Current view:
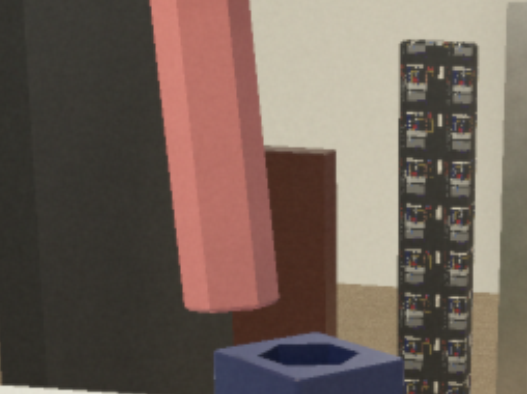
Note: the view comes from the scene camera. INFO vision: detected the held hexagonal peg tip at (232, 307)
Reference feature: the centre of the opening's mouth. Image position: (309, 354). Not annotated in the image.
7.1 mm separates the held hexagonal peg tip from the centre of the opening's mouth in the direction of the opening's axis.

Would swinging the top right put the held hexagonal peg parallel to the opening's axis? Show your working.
Leading end at (232, 307)
30 mm back along its center line: (212, 112)
If it were straight, that would be at (227, 113)
The difference has a component of 16.3 px left
At about 6.8 px/mm, that's 16.3 / 6.8 = 2.4 mm
Its top leans asin(2.4 / 30) = 5° that way, so its leading end points right
Answer: Yes
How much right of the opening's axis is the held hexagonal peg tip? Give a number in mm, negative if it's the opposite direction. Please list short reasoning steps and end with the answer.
Leading end at (232, 307), opening at (309, 354)
Gap along the axis ≈ 7.1 mm
Pushed straight in, it lands at (233, 351)
Its miss has a component of 75.1 px left
Scale that way ≈ 6.46 px/mm
Offset = 75.1 / 6.46 = 11.6 mm
Answer: -11.6
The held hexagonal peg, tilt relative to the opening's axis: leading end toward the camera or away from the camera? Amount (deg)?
Toward, 6°
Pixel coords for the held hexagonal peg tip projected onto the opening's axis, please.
(308, 310)
